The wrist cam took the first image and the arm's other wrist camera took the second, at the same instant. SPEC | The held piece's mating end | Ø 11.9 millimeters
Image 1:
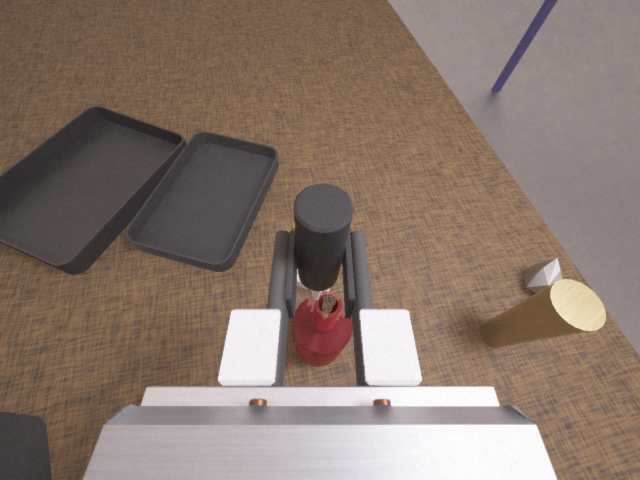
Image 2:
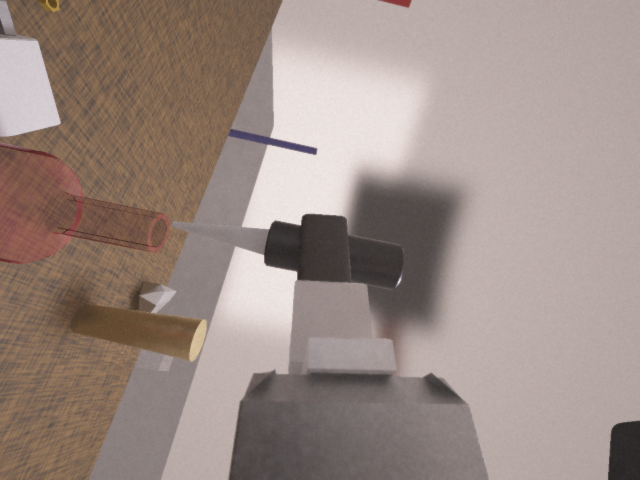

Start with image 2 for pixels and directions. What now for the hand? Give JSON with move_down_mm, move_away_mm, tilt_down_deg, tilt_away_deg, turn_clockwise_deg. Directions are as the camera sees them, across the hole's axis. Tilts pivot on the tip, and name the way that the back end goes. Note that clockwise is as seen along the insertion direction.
{"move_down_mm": 5.1, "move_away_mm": 6.6, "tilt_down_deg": 1, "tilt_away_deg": 1, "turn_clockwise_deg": 0}

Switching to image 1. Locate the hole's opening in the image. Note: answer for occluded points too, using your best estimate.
(328, 303)

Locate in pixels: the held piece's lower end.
(316, 298)

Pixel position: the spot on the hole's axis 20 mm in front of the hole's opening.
(330, 293)

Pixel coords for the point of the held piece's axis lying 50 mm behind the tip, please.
(318, 265)

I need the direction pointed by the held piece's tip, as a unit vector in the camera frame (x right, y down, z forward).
[-0.04, 0.49, 0.87]

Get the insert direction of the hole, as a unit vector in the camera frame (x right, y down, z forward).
[-0.06, 0.49, 0.87]

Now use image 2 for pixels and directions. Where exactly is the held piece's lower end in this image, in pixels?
(173, 224)

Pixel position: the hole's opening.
(159, 233)

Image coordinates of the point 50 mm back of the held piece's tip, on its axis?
(288, 246)

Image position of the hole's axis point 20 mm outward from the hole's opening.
(203, 242)

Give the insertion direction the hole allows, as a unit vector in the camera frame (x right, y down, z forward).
[-0.98, -0.20, -0.05]

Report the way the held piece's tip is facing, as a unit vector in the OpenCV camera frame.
[-0.98, -0.19, -0.03]

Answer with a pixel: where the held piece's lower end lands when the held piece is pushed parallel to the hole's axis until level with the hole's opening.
(154, 220)

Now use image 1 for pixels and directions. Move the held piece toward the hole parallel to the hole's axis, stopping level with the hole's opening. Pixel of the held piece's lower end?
(315, 302)

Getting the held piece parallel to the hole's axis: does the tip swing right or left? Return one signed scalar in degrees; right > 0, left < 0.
-1

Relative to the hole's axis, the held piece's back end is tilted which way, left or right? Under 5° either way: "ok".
ok
